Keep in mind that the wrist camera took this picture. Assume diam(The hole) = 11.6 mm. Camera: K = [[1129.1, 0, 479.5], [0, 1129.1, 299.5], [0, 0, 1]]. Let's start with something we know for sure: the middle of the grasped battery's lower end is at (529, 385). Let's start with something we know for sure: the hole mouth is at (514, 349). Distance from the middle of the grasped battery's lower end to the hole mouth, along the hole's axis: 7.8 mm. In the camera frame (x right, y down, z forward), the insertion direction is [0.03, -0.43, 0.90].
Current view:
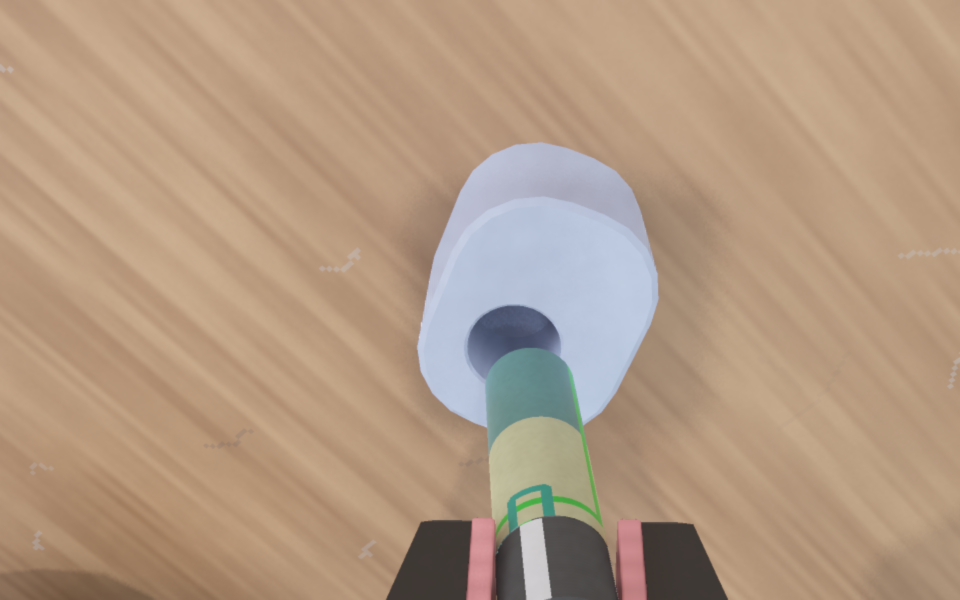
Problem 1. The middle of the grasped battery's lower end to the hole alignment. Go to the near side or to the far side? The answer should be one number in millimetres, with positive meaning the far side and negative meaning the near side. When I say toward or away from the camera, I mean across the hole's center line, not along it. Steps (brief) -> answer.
Tip at (529, 385), hole at (514, 349)
Gap along the axis ≈ 7.8 mm
Pushed straight in, it lands at (529, 354)
Its miss has a component of 5.4 px to the far side
Scale that way ≈ 7.17 px/mm
Offset = 5.4 / 7.17 = 0.8 mm
Final answer: -0.8

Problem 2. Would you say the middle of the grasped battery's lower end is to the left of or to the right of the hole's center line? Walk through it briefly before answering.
Tip at (529, 385), hole at (514, 349)
Gap along the axis ≈ 7.8 mm
Pushed straight in, it lands at (529, 354)
Its miss has a component of 14.9 px right
Scale that way ≈ 8.1 px/mm
Offset = 14.9 / 8.1 = 1.8 mm
Final answer: right

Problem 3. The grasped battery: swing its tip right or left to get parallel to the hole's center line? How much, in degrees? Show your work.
Tip at (529, 385)
30 mm back along its center line: (550, 544)
If it were straight, that would be at (531, 544)
The difference has a component of 18.6 px right
At about 10.73 px/mm, that's 18.6 / 10.73 = 1.7 mm
Its back end leans asin(1.7 / 30) = 3° that way, so its tip points left
Final answer: right, 3°

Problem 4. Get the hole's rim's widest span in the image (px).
94 px

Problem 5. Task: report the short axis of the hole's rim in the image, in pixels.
83 px

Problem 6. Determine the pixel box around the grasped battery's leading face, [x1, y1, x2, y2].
[486, 347, 572, 422]

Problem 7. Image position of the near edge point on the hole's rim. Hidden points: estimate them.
(514, 306)

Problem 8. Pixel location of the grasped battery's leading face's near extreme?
(529, 347)

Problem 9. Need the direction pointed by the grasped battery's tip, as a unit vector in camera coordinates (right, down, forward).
[-0.02, -0.42, 0.90]
